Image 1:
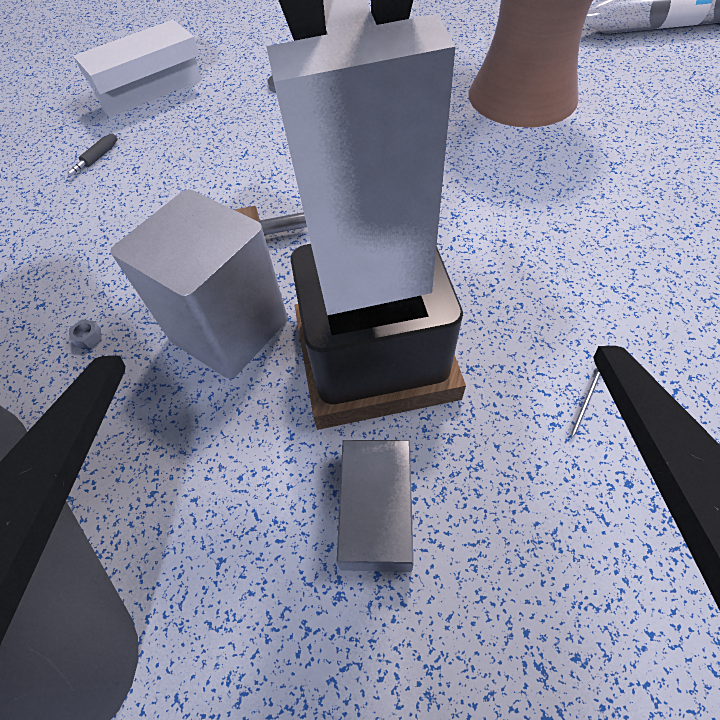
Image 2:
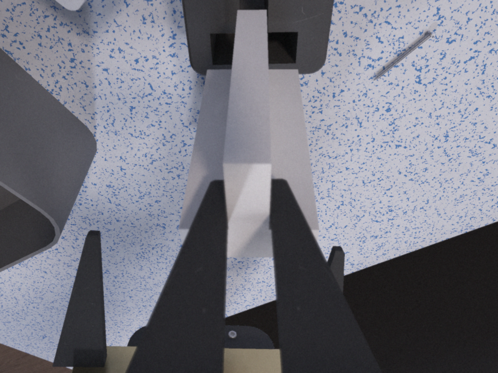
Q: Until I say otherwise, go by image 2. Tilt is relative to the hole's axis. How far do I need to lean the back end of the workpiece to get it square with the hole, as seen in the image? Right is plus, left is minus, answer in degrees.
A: 2°

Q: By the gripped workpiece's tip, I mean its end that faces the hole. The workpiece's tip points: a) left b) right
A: b

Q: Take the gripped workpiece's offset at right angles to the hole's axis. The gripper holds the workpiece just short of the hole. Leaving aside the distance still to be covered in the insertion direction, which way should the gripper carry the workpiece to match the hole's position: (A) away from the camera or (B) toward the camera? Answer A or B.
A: B

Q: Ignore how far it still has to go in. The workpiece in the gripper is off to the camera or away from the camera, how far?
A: Away from the camera, 5.6 mm.

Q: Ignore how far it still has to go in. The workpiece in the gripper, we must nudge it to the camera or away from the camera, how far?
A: To the camera, 5.6 mm.

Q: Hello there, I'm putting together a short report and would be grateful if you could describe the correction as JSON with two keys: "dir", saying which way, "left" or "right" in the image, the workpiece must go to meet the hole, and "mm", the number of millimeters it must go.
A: {"dir": "right", "mm": 1.4}

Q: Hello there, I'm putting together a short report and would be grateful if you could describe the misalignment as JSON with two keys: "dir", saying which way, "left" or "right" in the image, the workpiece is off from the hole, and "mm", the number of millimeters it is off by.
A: {"dir": "left", "mm": 1.4}

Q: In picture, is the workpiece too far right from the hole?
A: No

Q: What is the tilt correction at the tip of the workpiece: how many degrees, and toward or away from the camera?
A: 2° away from the camera

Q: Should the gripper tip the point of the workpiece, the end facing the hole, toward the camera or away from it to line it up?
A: Away from it

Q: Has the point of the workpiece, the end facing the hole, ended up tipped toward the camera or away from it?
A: Toward the camera
